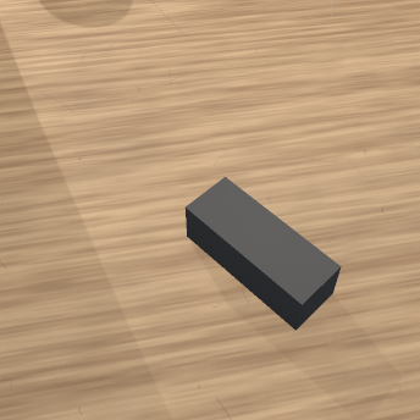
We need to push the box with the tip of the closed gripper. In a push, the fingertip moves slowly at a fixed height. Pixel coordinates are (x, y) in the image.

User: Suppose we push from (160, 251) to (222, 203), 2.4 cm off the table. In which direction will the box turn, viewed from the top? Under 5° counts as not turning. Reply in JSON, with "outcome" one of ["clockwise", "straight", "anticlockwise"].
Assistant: {"outcome": "clockwise"}
